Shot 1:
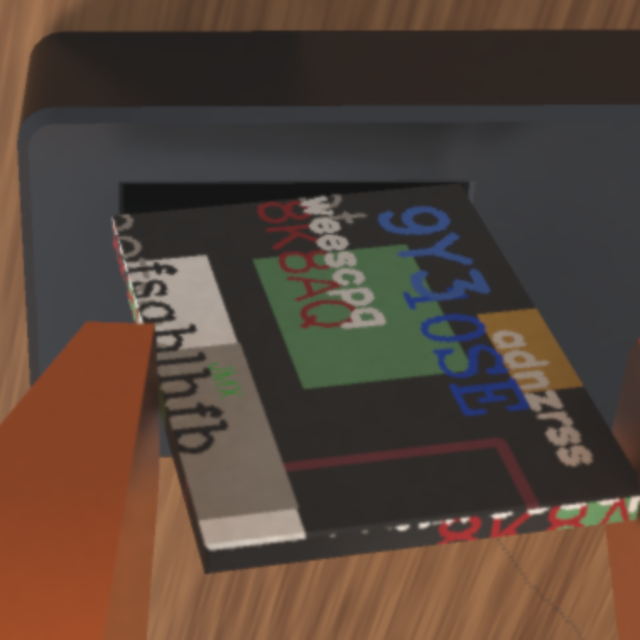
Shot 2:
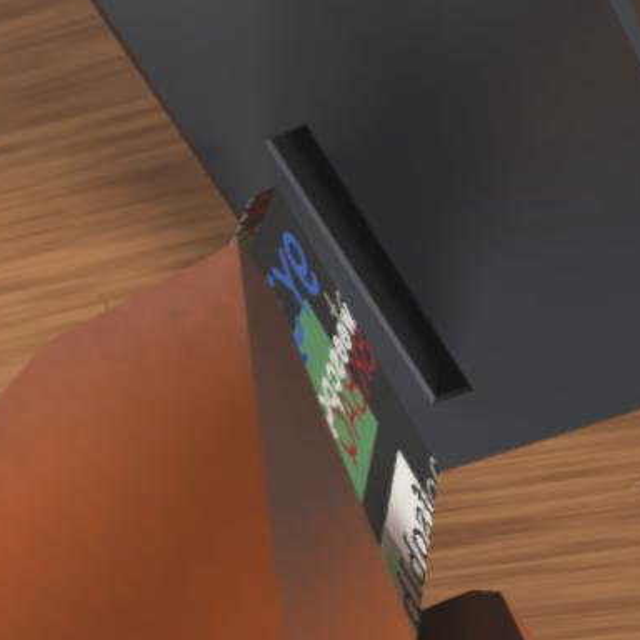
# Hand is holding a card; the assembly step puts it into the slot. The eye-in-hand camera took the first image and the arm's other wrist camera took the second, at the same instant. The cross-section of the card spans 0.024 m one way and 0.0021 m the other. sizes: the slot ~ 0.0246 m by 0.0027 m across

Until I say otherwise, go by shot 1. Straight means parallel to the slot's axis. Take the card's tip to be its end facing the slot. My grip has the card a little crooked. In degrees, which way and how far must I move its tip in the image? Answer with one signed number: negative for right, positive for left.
-8°
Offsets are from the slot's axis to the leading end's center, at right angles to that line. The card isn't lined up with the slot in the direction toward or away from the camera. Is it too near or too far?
Too near
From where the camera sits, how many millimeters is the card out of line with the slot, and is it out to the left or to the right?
0.7 mm, to the left
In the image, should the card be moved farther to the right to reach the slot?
Yes
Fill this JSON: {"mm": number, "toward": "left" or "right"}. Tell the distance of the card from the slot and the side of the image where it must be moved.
{"mm": 0.7, "toward": "right"}
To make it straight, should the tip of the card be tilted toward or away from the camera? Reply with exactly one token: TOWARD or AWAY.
AWAY
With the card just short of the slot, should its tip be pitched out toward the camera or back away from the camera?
Back away from the camera
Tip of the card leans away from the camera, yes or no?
No
